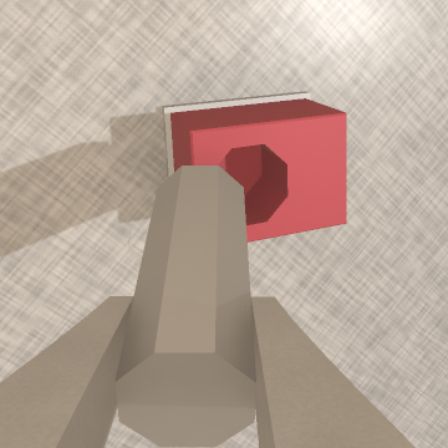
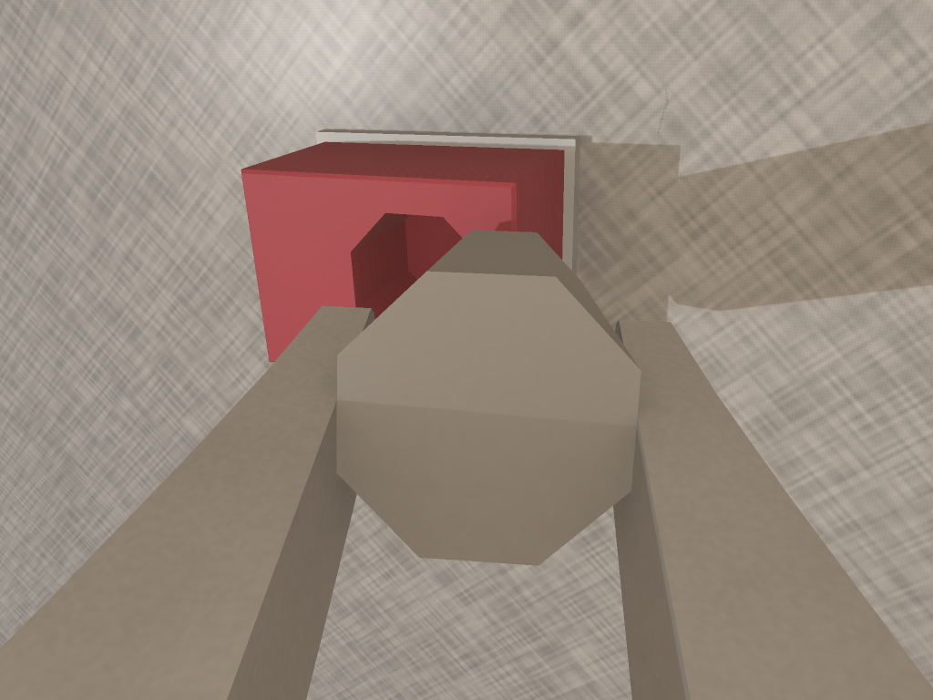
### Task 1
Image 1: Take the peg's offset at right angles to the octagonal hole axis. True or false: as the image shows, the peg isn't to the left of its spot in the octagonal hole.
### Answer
False

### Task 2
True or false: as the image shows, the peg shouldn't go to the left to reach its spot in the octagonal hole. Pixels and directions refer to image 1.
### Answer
True

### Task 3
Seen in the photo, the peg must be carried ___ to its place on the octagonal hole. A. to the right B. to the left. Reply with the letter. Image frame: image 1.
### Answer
A

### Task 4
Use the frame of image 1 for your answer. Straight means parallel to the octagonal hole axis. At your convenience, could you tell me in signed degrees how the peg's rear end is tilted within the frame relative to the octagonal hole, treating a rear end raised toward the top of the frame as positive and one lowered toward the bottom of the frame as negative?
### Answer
-13°

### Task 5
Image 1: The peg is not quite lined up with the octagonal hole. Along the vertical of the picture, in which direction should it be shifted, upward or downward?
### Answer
Upward

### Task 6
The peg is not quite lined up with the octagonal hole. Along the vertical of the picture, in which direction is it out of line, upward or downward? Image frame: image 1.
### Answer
Downward

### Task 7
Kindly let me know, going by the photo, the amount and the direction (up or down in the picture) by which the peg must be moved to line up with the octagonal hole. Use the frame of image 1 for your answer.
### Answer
Up, 1.2 mm

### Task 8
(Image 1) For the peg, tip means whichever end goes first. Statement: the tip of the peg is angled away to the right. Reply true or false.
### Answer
true

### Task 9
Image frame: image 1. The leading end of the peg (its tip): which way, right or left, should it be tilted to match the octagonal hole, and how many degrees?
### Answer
Left, 17°
